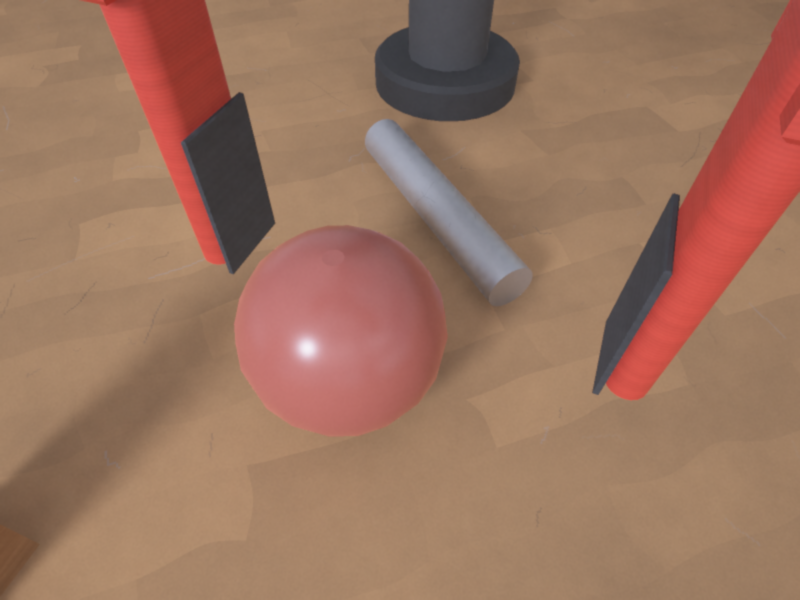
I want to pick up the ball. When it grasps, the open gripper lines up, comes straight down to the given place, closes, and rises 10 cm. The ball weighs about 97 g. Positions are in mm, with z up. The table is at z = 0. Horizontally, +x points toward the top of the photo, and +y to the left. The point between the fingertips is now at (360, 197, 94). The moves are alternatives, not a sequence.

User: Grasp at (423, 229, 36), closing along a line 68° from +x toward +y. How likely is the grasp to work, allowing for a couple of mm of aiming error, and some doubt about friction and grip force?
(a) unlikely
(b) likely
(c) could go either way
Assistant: a

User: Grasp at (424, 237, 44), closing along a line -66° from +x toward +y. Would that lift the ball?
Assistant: No.
